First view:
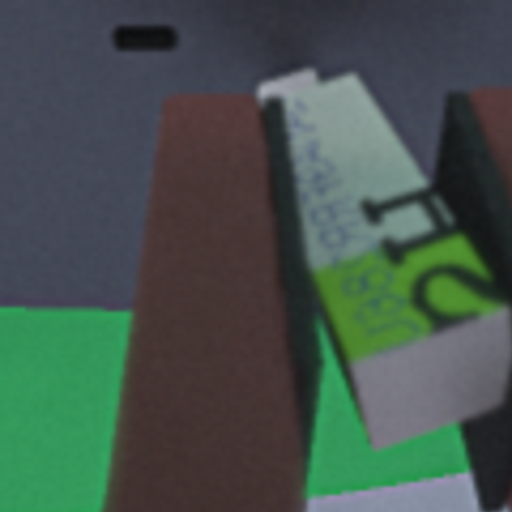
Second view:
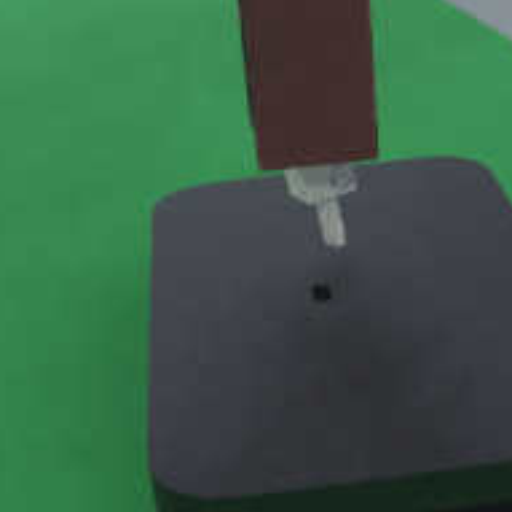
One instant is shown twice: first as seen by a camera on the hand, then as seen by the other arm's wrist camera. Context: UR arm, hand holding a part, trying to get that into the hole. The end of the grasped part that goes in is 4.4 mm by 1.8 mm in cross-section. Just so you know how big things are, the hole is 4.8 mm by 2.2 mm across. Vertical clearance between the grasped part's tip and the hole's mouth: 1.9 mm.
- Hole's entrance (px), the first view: [145, 38]
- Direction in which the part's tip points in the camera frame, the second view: [0.24, 0.92, 0.31]
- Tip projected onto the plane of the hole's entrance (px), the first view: [285, 72]

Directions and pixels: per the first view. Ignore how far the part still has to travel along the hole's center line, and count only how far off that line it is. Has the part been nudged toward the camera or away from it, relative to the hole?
Away from it

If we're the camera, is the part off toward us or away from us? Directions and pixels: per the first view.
away from us
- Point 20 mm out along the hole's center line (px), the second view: [305, 133]
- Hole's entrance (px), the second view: [321, 292]
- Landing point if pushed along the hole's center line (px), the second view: [336, 256]
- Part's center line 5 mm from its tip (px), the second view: [326, 204]

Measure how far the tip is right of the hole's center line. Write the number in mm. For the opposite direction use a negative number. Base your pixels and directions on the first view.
10.0
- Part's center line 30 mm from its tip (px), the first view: [425, 356]
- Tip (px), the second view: [335, 242]
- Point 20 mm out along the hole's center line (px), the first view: [136, 222]
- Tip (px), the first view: [287, 87]

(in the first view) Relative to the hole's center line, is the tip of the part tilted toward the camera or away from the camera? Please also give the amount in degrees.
Away, 6.9 deg

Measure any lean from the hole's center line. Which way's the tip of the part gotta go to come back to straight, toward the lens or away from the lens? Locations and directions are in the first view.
Toward

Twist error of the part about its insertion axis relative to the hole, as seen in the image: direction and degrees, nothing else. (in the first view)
counterclockwise 14.3°

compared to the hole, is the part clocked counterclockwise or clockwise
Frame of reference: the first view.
counterclockwise

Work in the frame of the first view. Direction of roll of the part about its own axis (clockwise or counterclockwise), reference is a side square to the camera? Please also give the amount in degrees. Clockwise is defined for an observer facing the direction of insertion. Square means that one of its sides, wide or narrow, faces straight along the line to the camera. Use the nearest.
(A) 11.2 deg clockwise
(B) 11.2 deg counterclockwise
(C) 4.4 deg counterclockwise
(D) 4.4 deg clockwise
A

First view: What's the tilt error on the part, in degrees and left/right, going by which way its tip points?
7.7° left

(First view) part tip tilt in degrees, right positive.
-7.7
